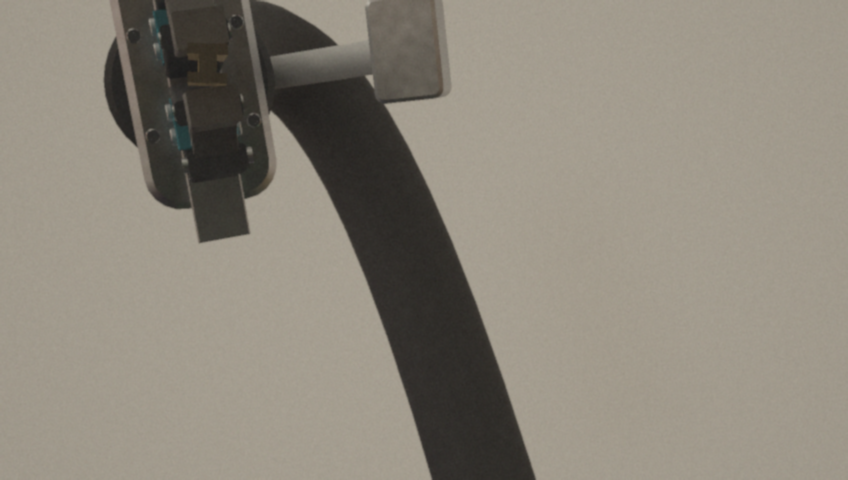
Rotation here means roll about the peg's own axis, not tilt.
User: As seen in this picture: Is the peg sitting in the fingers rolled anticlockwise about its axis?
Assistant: no
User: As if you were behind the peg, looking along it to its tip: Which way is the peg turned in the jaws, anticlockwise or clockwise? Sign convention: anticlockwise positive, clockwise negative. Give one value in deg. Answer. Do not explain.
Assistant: +11
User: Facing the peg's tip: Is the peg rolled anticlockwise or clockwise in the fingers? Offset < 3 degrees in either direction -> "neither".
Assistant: clockwise
